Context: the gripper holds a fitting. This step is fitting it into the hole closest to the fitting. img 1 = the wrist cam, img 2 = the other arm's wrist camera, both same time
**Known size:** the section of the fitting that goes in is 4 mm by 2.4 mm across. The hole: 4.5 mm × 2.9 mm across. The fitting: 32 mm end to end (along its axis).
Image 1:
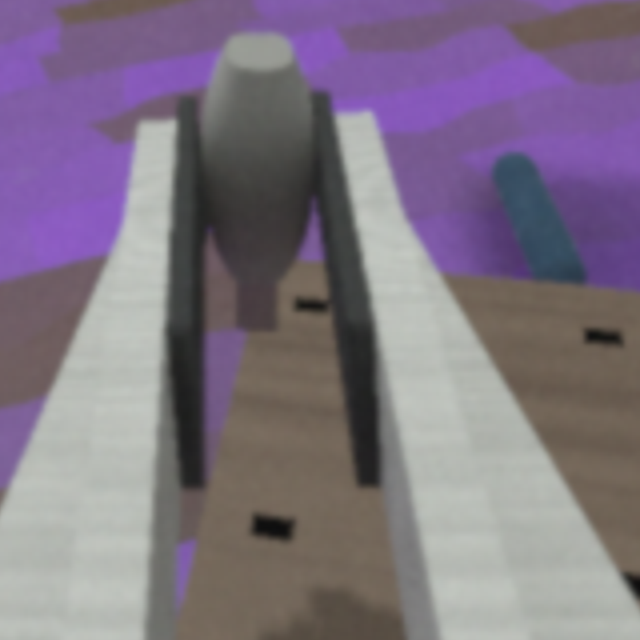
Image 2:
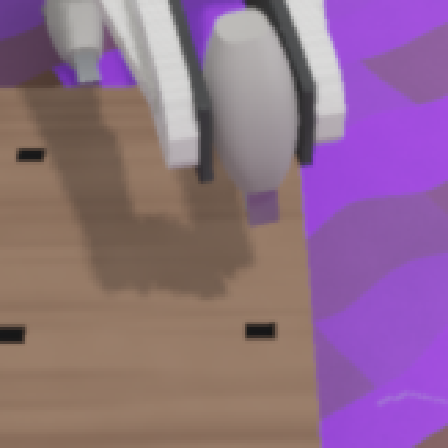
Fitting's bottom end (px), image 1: (256, 322)
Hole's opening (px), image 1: (272, 527)
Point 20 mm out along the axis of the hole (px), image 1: (261, 368)
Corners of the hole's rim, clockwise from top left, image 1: (253, 512), (296, 519), (292, 542), (248, 535)
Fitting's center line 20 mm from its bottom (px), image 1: (258, 157)
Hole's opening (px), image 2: (260, 330)
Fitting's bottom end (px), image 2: (262, 218)
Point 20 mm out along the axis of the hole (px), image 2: (261, 244)
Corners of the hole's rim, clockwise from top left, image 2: (243, 322), (275, 322), (276, 339), (244, 339)
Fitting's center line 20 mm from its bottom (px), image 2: (250, 102)
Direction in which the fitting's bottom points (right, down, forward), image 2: [0.11, 0.76, 0.64]
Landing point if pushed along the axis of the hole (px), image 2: (261, 330)
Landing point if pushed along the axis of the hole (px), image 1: (271, 527)
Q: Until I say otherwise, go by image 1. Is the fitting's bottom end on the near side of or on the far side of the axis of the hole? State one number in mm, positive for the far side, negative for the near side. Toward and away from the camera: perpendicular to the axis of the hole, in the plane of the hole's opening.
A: 0.0
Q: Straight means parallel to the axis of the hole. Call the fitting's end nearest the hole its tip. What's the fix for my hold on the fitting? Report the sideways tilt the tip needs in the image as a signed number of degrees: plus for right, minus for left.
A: 4°
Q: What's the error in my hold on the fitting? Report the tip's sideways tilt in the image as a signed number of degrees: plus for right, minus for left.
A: -4°
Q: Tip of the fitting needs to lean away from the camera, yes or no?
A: No
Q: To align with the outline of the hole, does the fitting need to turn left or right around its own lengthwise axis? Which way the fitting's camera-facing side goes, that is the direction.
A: Left
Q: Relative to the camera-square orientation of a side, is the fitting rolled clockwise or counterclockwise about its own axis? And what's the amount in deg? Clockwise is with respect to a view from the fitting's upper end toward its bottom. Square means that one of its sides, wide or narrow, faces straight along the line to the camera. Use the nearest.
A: Hard to tell from this view: probably between 8 degrees clockwise and 21 degrees counterclockwise. A closer look or another angle would help.
